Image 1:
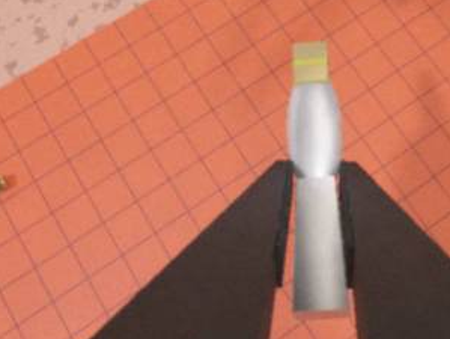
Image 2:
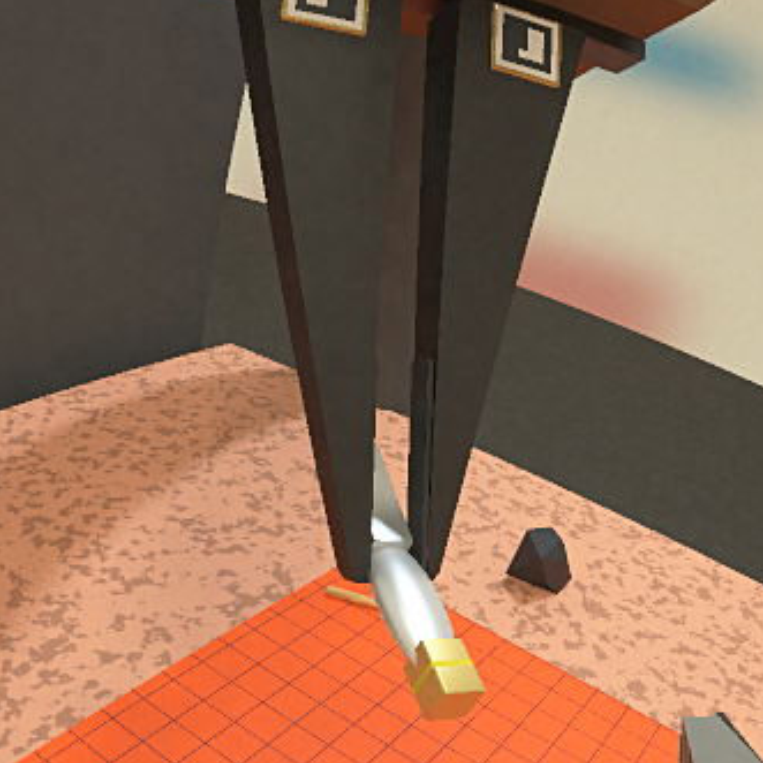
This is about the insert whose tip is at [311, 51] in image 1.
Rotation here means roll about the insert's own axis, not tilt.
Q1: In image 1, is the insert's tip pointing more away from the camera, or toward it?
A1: away

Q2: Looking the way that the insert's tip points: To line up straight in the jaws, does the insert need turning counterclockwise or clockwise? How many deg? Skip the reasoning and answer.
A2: clockwise, 6 degrees

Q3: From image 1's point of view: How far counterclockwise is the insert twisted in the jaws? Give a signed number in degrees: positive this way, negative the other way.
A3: 6
